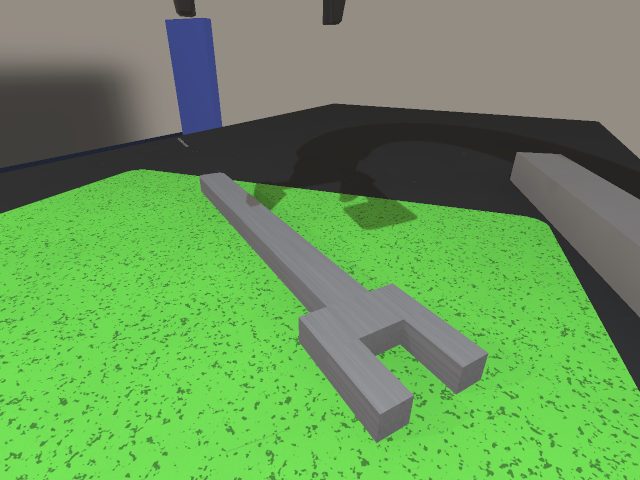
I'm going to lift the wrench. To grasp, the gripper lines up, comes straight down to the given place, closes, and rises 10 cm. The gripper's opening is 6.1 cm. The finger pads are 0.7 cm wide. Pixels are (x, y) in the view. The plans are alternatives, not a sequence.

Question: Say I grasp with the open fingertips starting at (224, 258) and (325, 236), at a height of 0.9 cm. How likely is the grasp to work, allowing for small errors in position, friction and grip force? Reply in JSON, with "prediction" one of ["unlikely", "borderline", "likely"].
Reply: {"prediction": "likely"}

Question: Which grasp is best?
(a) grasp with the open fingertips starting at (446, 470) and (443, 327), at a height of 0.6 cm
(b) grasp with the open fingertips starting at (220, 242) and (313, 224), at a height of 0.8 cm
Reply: (b)

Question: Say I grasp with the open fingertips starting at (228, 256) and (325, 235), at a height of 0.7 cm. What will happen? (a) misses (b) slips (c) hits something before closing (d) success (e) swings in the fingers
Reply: d

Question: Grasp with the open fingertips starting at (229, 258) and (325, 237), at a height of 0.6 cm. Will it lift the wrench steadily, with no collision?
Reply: Yes

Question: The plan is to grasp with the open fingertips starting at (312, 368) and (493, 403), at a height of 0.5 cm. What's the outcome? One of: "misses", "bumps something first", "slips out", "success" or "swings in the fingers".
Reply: swings in the fingers

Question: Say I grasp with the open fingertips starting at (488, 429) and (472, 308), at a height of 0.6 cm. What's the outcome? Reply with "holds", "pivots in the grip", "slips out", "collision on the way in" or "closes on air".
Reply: slips out
